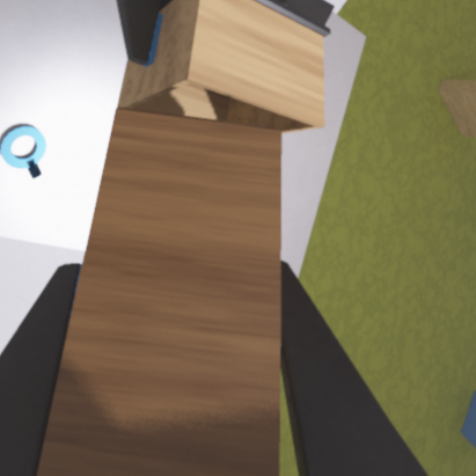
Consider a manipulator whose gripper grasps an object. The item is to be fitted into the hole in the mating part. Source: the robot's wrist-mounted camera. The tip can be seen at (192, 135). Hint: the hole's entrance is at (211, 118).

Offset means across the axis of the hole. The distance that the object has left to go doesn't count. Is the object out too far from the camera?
No

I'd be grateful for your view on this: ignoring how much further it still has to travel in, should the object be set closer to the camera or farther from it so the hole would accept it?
farther

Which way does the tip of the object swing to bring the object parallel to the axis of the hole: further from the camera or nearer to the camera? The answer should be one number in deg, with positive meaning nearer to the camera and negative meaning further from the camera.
1.6

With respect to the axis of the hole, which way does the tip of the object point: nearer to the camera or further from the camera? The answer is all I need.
Further

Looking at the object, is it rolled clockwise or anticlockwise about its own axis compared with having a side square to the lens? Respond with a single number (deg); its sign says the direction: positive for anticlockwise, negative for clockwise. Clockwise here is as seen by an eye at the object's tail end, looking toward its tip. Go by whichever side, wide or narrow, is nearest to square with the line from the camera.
-2.8

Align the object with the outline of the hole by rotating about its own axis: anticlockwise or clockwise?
Clockwise

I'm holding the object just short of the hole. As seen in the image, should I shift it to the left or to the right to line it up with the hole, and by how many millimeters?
To the right, 4.7 mm

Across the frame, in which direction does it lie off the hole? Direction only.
left

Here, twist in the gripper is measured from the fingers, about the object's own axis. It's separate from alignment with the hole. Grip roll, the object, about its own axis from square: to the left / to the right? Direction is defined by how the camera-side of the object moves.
Right

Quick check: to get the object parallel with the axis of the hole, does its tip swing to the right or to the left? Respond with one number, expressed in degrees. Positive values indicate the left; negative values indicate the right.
-1.4
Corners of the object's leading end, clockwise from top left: (119, 106), (277, 127), (244, 155), (132, 141)
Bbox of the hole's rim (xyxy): [122, 82, 315, 140]
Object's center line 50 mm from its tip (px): (164, 384)
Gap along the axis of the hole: 8.3 mm
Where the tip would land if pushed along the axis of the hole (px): (196, 104)
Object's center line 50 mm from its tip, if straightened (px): (159, 380)
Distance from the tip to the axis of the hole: 13.2 mm
